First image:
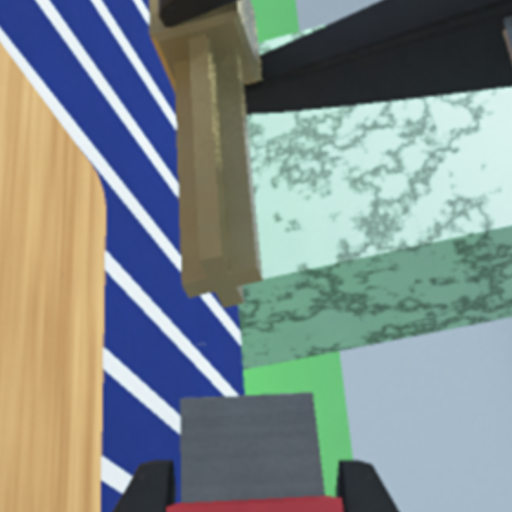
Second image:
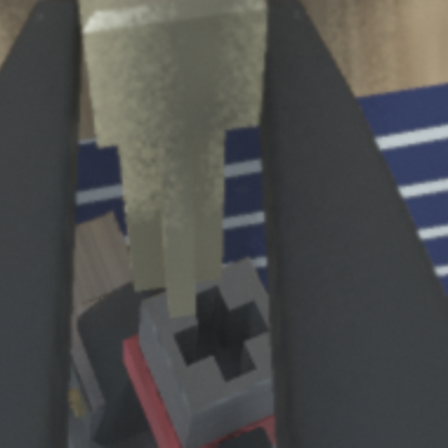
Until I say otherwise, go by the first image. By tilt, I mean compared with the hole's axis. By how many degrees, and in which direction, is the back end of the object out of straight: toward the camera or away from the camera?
4°, toward the camera
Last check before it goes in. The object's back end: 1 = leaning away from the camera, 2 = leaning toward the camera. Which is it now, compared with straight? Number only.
2
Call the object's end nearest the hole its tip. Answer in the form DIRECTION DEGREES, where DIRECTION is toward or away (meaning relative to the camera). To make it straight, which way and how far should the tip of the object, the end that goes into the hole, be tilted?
toward 4
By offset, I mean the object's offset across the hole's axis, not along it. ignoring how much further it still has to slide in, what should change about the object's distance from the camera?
make it farther
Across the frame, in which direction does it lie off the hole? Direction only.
left
